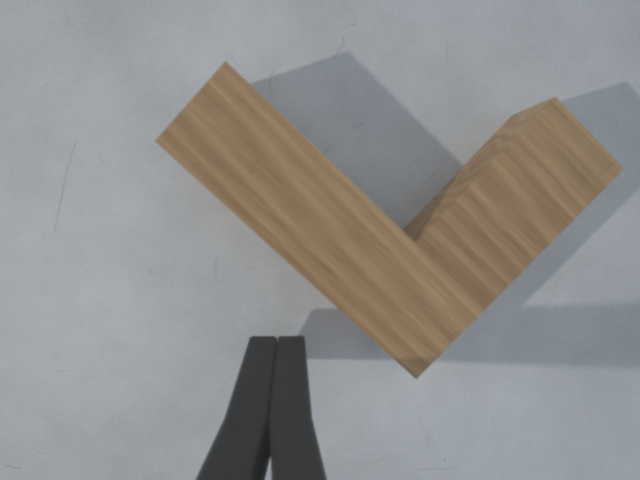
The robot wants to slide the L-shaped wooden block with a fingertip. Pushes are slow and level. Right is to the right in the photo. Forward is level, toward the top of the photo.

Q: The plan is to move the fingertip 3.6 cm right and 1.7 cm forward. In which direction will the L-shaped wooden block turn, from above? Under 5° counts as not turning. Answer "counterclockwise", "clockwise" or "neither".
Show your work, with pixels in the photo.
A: The push goes from [278, 355] to [397, 299].
In the photo, it goes mostly right.
The center of mass is at [386, 218].
The push's line passes below the center of mass.
Pushing right, below the center of mass, turns it counterclockwise.
Answer: counterclockwise

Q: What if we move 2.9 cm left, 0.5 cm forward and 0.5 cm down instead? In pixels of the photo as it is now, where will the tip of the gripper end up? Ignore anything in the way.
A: [184, 334]
